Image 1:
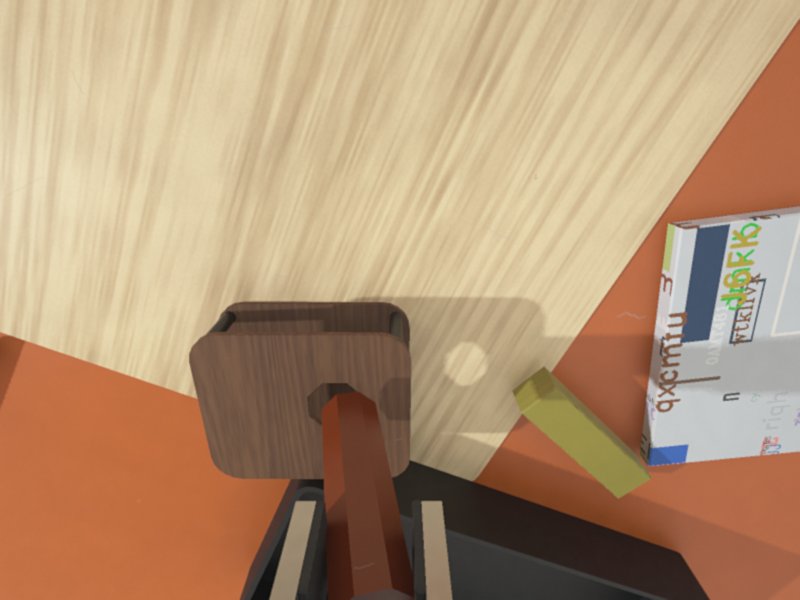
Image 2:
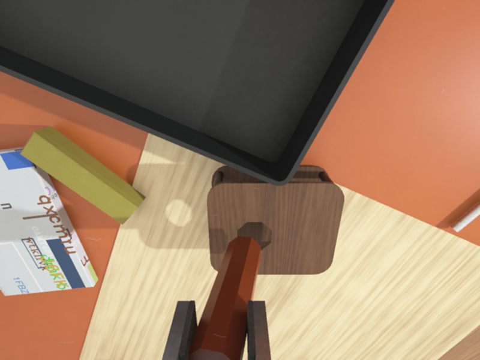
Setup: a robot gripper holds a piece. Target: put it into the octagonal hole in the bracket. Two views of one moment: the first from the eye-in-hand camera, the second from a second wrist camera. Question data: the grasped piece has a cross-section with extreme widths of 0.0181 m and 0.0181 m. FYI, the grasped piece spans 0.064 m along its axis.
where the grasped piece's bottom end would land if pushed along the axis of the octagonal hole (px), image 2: (244, 241)
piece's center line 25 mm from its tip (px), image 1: (356, 472)
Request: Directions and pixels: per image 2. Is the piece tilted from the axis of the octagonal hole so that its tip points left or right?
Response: right
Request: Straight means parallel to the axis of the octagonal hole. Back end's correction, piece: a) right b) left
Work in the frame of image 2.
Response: a
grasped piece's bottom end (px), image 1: (349, 414)
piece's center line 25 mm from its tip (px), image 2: (235, 283)
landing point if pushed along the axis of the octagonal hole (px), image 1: (351, 400)
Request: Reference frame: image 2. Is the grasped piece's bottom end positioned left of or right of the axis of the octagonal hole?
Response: left
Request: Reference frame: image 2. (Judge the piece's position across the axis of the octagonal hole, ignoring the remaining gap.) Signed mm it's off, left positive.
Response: 5.7 mm
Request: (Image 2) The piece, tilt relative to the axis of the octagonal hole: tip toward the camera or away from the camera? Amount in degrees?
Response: 2° away
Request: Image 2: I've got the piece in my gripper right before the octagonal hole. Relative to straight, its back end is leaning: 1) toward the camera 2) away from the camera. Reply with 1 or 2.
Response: 1
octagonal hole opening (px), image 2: (253, 236)
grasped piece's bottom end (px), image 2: (244, 249)
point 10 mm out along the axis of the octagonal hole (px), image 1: (332, 426)
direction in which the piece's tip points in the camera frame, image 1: [-0.19, -0.42, 0.89]
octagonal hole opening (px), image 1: (336, 407)
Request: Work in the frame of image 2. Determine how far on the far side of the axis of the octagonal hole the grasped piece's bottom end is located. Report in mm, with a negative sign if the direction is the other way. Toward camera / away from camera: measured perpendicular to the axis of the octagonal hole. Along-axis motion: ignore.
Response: 2.7
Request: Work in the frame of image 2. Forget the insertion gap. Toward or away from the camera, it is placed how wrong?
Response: Too far away from the camera
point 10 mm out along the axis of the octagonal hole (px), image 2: (254, 247)
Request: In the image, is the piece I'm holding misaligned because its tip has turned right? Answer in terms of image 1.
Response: No
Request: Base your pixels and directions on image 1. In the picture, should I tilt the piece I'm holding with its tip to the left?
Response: No
